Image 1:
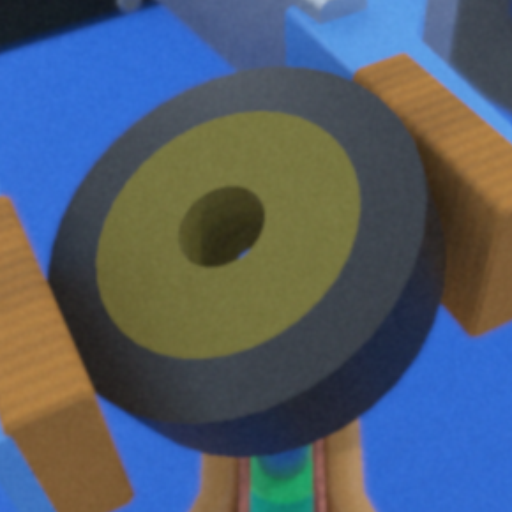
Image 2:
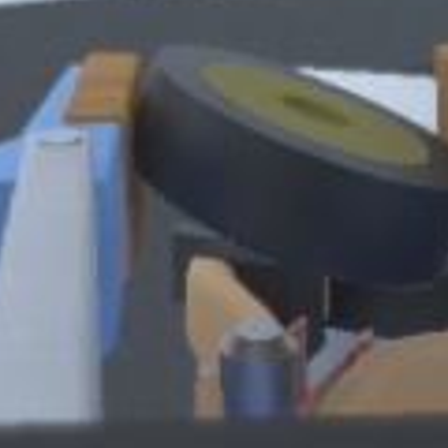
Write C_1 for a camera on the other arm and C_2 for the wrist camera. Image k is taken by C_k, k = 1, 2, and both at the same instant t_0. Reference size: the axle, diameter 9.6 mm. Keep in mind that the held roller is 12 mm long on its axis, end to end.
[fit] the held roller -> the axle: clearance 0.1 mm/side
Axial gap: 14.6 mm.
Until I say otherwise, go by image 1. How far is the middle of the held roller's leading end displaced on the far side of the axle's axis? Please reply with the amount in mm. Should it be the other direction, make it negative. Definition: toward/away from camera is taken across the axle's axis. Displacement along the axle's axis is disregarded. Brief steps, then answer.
Image 1: leading end at (263, 280), axle at (278, 318)
Image 2: leading end at (282, 201), axle at (258, 329)
Let g be the gap along the axis, d the offset away from image 1's camera, and s the offset to the right in image 1
s ≈ -1.8 mm
In image 1 it looks 4.5 mm out along the axis: 0.59 g + 0.81 d + 0.01 s = 4.5
In image 2 it looks 14.8 mm out along the axis: 0.91 g - 0.39 d + 0.17 s = 14.8
Solving: g = 14.5 mm, d = -5.0 mm
Final answer: -5.0
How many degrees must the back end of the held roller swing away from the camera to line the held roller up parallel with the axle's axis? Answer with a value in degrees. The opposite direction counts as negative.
9
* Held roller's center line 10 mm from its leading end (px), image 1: (229, 237)
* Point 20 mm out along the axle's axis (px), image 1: (275, 216)
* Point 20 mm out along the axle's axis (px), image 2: (253, 169)
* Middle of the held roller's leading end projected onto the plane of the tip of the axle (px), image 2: (286, 315)
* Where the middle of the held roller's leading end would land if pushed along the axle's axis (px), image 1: (266, 349)
